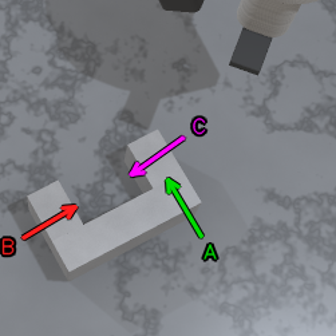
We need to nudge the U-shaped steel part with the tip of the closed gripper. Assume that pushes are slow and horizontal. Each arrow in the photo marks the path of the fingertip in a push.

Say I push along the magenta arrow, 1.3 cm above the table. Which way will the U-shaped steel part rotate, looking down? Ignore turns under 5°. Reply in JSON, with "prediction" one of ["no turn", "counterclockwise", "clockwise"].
{"prediction": "counterclockwise"}

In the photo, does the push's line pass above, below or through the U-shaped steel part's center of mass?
Above it

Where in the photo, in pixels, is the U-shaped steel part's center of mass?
(116, 212)

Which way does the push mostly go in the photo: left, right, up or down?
left

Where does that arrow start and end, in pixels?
From (183, 138) to (131, 174)
